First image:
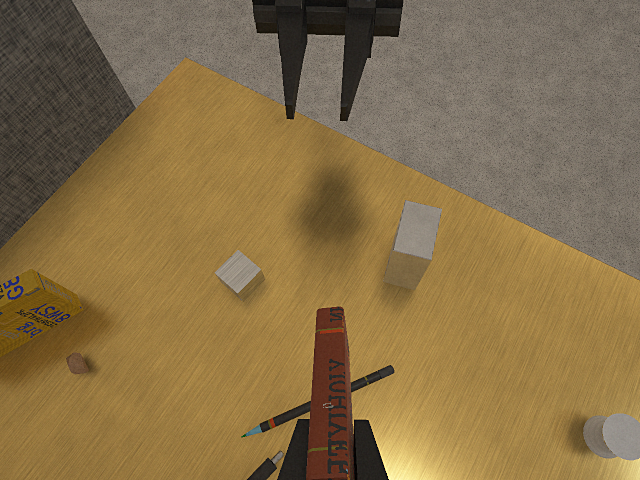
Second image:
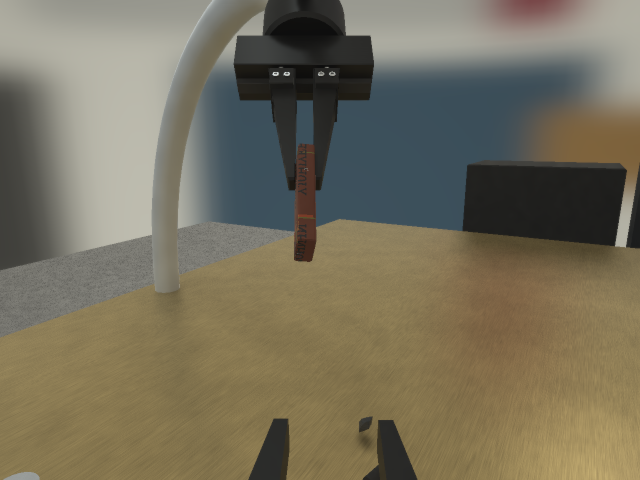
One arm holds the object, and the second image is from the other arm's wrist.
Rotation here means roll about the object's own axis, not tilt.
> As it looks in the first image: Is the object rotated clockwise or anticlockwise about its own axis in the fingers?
Anticlockwise
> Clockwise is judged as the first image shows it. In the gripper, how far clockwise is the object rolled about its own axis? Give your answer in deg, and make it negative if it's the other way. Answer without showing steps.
-7
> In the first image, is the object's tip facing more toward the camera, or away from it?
Away
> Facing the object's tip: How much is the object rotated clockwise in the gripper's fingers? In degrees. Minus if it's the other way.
7
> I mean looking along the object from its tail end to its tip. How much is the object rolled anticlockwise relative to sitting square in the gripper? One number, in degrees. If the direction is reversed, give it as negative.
7
